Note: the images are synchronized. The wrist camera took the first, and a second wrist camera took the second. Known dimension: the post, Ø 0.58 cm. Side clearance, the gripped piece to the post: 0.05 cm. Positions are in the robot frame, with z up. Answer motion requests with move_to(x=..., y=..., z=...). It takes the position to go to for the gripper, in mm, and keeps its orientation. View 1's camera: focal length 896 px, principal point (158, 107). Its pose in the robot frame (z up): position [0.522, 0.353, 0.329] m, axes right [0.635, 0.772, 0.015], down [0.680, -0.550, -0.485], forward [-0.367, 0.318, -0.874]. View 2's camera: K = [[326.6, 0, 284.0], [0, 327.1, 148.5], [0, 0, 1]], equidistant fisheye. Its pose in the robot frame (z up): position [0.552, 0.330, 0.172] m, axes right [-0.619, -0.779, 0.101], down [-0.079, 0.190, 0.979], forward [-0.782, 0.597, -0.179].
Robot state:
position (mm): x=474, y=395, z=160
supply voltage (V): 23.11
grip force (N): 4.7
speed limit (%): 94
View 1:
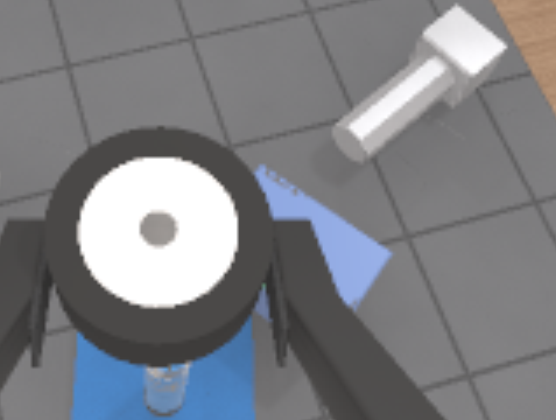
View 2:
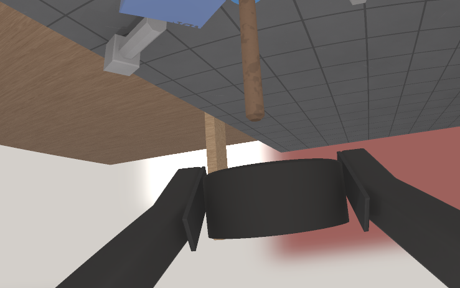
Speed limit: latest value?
94%

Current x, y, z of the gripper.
x=474, y=395, z=160
